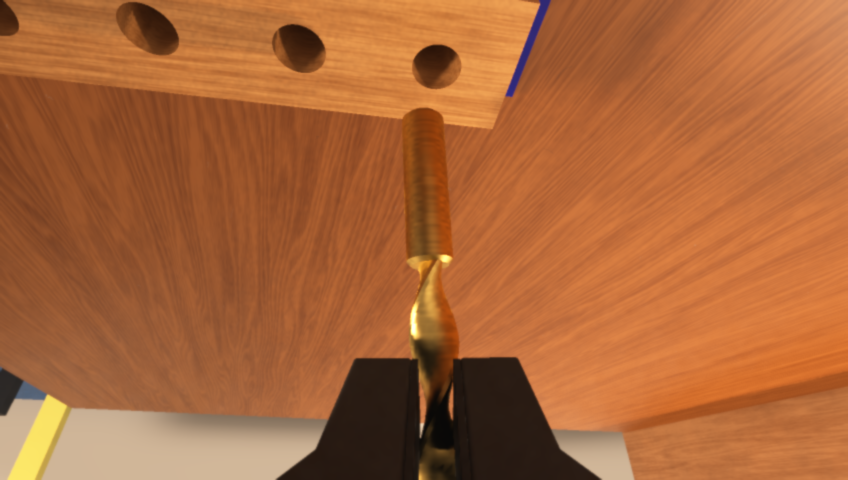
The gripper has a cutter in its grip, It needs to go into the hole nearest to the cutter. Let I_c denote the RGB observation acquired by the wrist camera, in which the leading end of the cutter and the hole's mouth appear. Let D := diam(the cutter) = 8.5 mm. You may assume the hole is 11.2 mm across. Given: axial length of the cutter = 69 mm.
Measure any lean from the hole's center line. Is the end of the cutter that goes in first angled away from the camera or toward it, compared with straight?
toward
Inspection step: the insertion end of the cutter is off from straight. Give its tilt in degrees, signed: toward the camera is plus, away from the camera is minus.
15°
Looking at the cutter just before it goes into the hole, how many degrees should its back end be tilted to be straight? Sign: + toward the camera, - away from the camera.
+15°
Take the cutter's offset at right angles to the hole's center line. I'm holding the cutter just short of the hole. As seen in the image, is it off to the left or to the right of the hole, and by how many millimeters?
To the left, 3.4 mm
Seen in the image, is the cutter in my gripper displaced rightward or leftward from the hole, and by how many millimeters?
Leftward, 3.4 mm
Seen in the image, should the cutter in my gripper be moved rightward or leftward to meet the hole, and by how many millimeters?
Rightward, 3.4 mm
